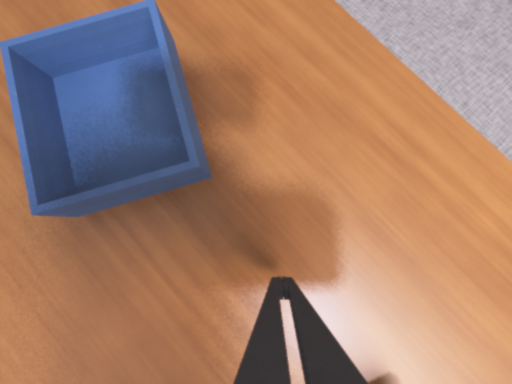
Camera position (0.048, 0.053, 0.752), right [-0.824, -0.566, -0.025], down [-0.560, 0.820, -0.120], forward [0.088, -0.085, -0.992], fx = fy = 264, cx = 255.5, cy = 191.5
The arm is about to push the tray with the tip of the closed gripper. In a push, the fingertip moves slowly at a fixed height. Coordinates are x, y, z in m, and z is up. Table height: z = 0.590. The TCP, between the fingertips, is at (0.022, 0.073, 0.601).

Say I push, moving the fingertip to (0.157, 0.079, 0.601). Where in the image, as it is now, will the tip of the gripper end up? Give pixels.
(86, 154)

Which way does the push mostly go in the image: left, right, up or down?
left

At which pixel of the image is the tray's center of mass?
(118, 118)

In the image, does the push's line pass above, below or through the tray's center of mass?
Below it

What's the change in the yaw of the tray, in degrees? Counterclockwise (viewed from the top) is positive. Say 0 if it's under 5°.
-29

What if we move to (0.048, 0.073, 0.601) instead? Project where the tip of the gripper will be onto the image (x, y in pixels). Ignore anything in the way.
(242, 253)
